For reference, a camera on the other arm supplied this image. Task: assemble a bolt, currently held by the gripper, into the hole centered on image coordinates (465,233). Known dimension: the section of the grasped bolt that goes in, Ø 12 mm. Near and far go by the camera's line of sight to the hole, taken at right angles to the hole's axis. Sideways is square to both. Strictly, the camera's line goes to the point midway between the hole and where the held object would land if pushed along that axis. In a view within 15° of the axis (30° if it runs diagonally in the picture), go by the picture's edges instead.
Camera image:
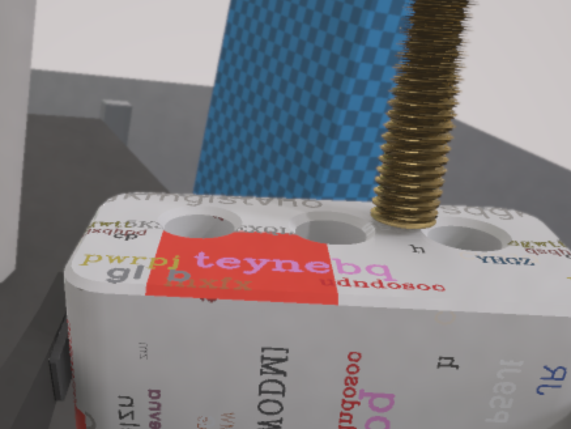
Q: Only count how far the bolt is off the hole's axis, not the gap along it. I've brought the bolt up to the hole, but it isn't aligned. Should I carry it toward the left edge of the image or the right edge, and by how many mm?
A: The right edge, 11.0 mm

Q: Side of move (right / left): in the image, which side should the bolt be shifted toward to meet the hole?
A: Right

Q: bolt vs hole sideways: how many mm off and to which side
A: 11.0 mm, left

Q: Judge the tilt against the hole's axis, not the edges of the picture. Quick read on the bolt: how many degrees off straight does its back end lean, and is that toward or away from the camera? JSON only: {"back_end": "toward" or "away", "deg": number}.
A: {"back_end": "away", "deg": 6}

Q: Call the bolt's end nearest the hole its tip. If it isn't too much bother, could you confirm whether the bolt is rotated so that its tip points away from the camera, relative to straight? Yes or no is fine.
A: No

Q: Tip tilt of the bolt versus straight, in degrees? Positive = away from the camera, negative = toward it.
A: -6°
